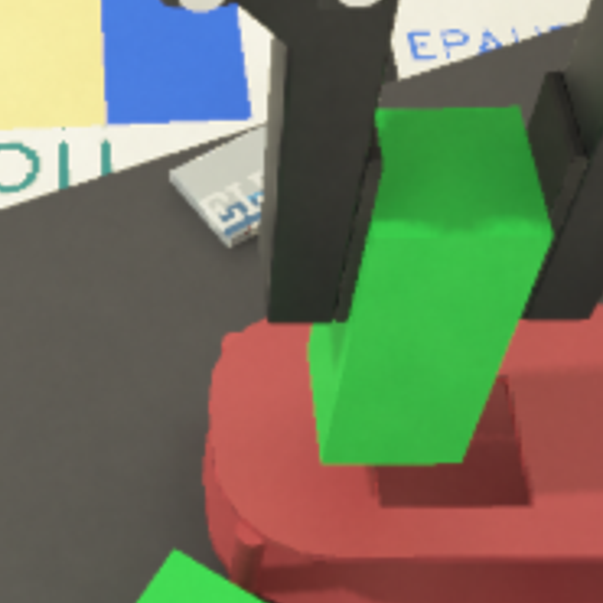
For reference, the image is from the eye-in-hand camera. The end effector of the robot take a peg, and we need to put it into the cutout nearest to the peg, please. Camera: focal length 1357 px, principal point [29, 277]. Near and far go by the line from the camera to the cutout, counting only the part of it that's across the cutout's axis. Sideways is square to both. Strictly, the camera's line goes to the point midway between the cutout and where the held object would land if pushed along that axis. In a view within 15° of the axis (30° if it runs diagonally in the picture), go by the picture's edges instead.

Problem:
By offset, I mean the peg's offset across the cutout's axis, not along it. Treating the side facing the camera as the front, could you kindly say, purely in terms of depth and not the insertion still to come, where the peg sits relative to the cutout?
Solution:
In front of it
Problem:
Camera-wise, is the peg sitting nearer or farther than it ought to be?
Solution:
nearer
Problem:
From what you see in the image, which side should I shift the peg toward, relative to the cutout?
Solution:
The right
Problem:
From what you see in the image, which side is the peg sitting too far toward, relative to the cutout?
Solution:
The left
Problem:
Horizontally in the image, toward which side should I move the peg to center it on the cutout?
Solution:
The right.
